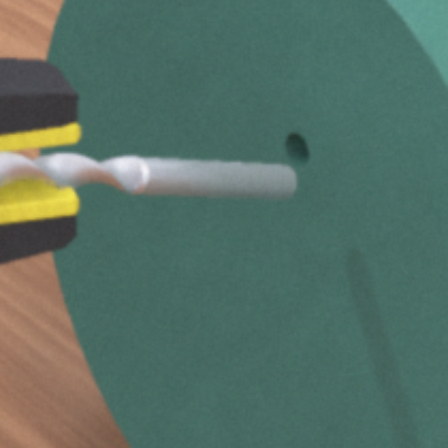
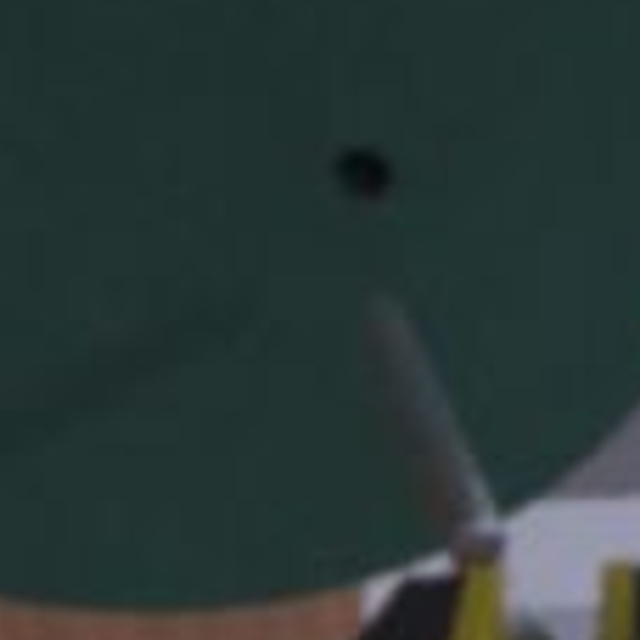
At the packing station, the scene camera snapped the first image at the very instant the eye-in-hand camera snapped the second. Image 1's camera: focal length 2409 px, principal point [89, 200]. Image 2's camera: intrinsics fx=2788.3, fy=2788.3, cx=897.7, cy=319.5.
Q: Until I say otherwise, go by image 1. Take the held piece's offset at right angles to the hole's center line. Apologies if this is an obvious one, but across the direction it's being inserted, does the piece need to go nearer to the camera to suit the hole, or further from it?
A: further

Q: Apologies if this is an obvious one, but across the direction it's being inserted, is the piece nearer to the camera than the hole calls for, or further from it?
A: nearer

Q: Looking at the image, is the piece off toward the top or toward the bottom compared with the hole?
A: It's off toward the bottom of the image.

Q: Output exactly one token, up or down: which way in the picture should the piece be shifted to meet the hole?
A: up

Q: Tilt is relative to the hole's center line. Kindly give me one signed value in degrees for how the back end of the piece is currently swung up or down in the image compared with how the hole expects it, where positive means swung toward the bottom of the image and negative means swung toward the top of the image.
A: -13°

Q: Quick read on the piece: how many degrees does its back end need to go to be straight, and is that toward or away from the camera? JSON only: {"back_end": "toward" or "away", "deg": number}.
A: {"back_end": "away", "deg": 15}

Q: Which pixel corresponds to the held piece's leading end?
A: [285, 182]

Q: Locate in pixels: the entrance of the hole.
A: [296, 149]

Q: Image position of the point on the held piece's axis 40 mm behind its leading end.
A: [37, 171]

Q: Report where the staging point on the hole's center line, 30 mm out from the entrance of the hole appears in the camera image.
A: [95, 215]

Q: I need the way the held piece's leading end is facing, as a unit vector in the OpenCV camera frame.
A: [0.70, 0.02, 0.72]

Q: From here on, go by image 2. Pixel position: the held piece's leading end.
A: [372, 314]

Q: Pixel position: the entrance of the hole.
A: [362, 173]

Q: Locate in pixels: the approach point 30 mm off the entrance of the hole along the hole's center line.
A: [320, 420]

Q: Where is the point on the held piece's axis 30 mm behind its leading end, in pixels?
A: [498, 591]

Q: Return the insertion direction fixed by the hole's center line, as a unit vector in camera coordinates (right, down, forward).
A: [-0.07, -0.56, 0.83]

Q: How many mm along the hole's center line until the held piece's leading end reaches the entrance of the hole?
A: 7.8 mm

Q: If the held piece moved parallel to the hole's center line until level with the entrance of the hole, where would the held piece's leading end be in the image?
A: [381, 254]

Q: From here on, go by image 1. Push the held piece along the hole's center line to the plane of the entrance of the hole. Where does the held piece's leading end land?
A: [336, 165]
